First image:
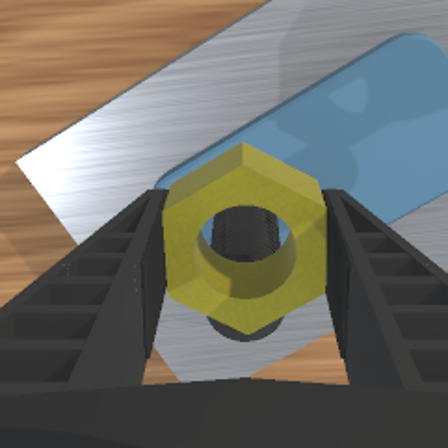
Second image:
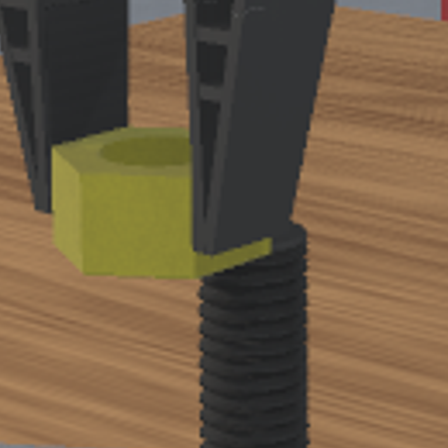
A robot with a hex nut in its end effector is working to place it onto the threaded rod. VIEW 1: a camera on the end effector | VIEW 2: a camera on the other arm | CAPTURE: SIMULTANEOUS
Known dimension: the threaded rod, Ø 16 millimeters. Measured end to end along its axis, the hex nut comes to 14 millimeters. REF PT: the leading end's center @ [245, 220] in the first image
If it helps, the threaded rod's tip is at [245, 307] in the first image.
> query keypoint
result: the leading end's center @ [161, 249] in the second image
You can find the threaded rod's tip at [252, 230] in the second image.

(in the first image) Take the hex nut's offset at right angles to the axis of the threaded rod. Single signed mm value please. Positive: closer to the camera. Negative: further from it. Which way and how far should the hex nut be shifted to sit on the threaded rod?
-17.9
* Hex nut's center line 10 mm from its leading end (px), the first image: [245, 243]
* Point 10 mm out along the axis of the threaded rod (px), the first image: [245, 335]
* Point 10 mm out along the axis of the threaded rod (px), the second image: [251, 160]
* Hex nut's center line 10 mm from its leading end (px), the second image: [159, 177]
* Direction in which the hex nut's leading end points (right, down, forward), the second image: [0.00, 0.98, 0.20]
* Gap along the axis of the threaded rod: 1.3 mm
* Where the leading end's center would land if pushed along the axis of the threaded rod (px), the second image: [161, 259]
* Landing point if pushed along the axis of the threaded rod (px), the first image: [245, 218]
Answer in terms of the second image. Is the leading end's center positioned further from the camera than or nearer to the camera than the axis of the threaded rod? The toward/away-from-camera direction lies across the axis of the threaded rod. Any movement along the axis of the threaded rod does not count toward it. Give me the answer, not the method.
Nearer
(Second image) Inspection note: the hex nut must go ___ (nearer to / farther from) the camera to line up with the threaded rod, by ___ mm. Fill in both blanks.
Farther from, 12.9 mm
